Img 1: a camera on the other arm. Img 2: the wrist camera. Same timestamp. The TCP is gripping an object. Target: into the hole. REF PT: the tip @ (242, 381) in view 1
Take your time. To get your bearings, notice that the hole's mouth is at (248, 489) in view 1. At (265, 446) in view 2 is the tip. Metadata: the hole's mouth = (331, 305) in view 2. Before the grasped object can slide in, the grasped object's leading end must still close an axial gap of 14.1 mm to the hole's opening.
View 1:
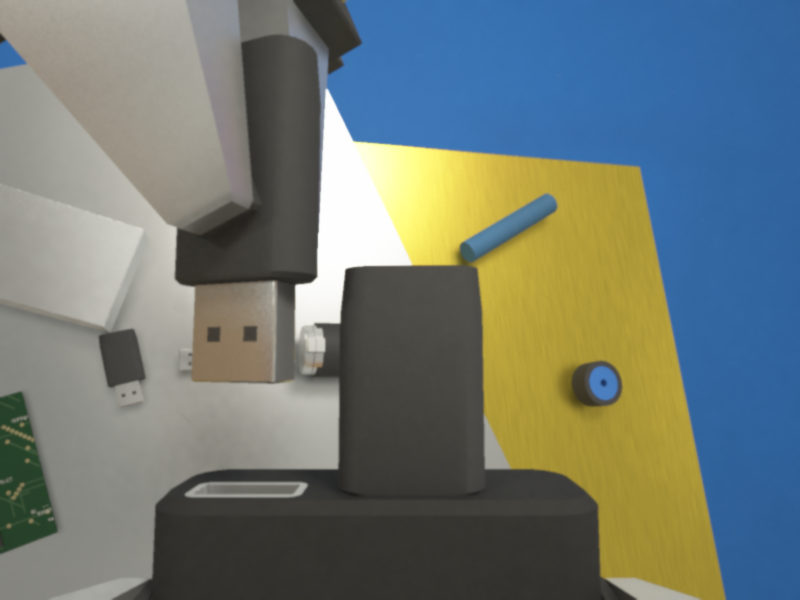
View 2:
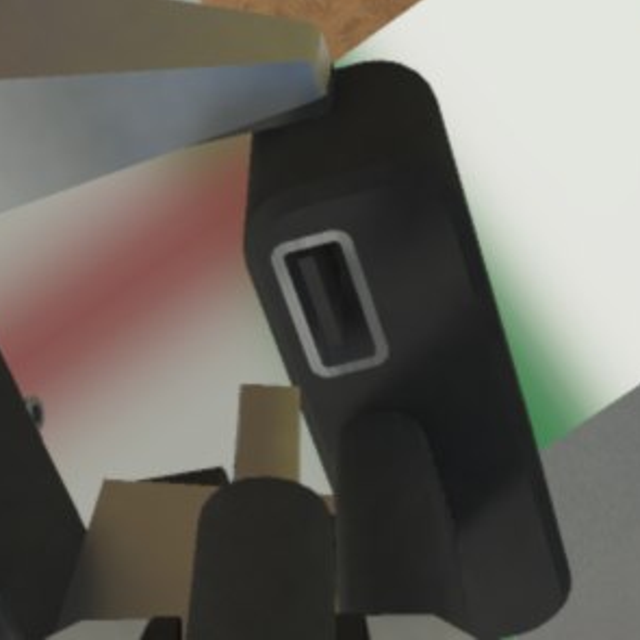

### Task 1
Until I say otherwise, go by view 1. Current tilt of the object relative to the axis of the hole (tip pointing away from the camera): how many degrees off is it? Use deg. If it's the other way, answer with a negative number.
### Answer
0.0
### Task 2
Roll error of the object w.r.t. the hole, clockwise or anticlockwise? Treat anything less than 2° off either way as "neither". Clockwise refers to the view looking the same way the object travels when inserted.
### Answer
Clockwise
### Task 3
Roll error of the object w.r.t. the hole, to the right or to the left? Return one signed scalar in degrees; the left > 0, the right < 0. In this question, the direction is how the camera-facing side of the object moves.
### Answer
21.5
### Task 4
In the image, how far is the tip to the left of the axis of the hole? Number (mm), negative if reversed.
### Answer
1.1
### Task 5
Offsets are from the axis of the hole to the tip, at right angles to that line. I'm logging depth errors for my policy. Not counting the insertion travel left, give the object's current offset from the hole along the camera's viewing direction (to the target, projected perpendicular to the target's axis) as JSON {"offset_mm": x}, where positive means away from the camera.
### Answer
{"offset_mm": -5.7}
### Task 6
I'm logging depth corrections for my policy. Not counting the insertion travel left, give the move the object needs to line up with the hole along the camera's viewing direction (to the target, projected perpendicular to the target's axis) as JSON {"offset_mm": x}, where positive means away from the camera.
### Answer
{"offset_mm": 5.7}
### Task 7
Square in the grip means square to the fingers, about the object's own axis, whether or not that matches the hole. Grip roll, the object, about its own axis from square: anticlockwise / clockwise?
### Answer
Clockwise
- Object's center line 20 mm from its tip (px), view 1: (247, 219)
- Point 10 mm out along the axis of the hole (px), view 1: (250, 411)
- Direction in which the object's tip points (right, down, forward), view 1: [0.00, 1.00, -0.10]
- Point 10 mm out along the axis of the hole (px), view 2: (334, 385)
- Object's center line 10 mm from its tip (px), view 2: (260, 556)
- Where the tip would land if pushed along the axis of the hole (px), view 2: (269, 326)
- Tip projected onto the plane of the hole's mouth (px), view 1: (239, 502)
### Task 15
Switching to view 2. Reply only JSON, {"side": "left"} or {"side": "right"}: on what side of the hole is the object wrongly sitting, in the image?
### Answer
{"side": "left"}
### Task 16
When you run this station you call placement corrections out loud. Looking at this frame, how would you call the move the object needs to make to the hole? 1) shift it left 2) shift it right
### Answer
2
